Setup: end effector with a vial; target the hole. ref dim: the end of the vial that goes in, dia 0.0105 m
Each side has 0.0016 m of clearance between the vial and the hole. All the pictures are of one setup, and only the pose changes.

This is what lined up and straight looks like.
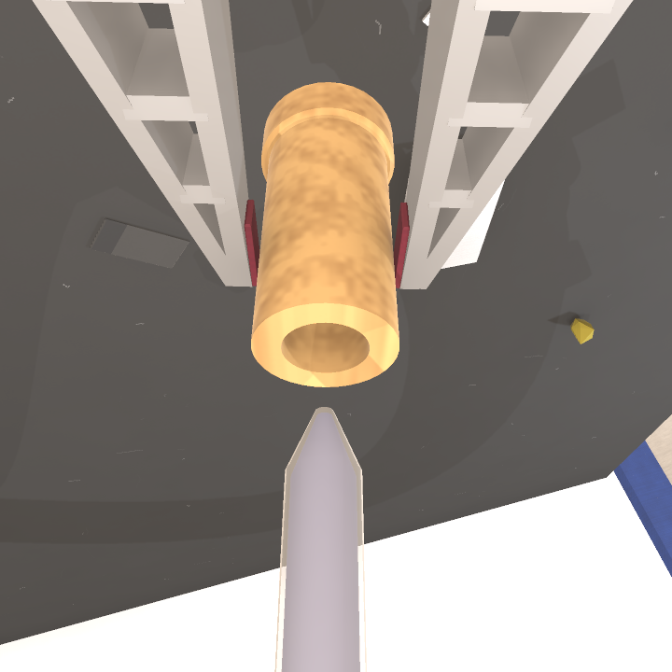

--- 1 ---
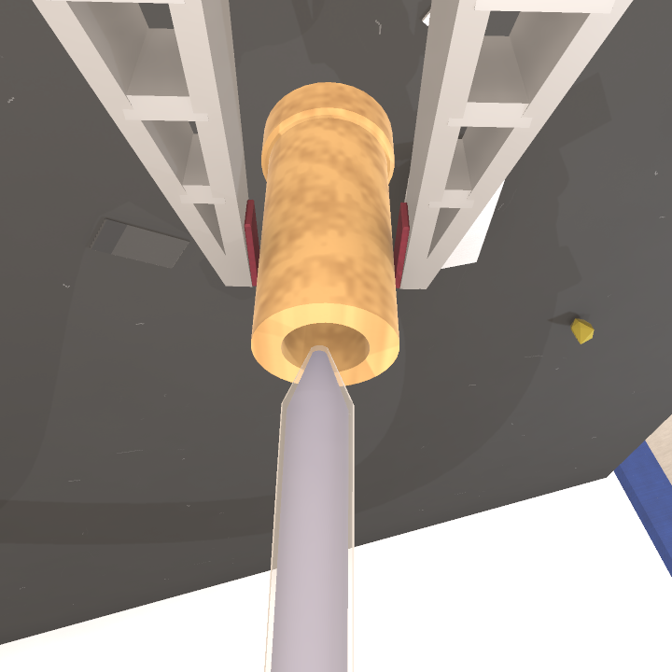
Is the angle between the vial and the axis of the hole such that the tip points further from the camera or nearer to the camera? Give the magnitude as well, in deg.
Nearer, 5 degrees

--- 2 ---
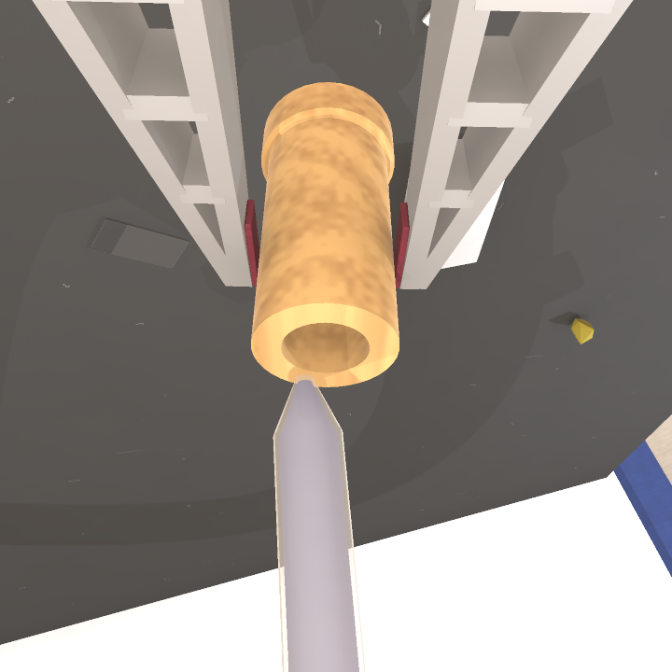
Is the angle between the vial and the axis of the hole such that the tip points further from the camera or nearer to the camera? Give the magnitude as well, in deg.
Nearer, 6 degrees

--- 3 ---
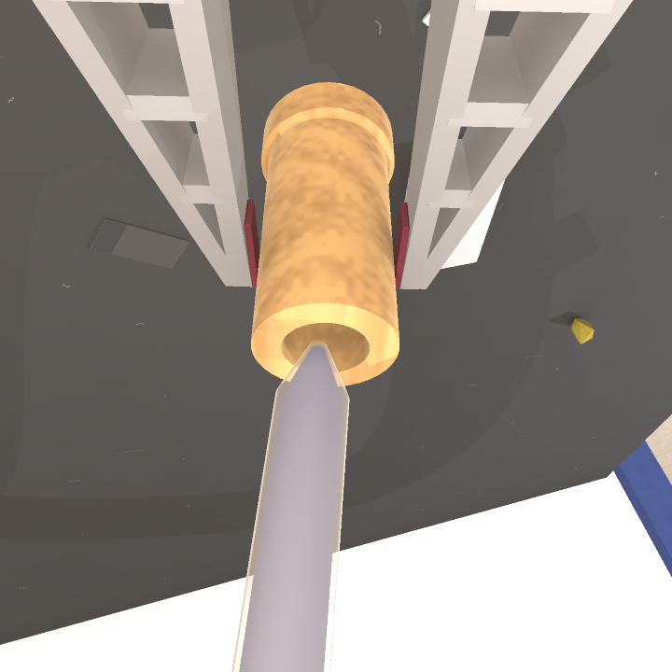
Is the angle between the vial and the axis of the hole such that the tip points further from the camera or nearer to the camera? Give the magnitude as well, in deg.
Further, 4 degrees

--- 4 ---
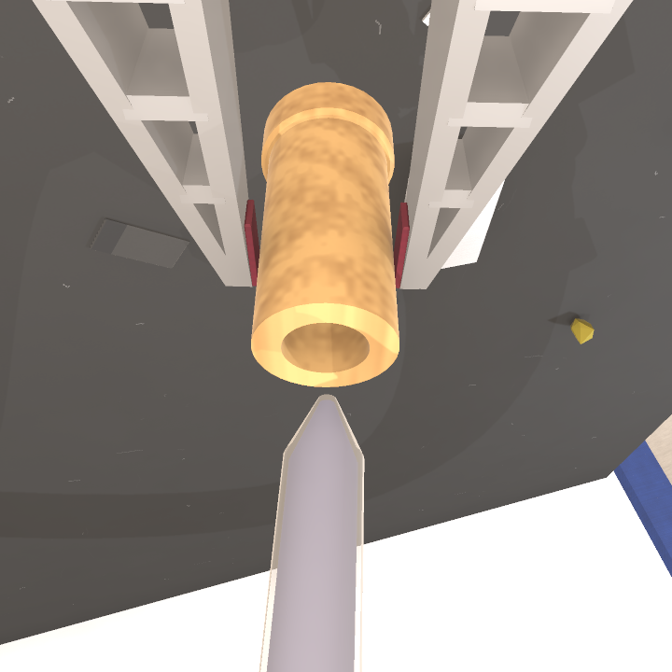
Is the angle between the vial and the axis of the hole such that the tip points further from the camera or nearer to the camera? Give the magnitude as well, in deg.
Further, 7 degrees

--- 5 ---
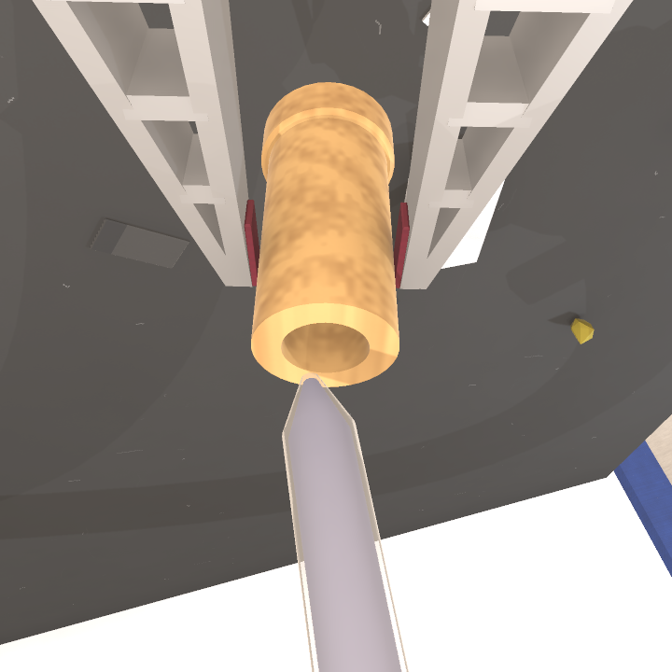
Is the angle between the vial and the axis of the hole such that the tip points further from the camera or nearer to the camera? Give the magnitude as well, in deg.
Further, 5 degrees
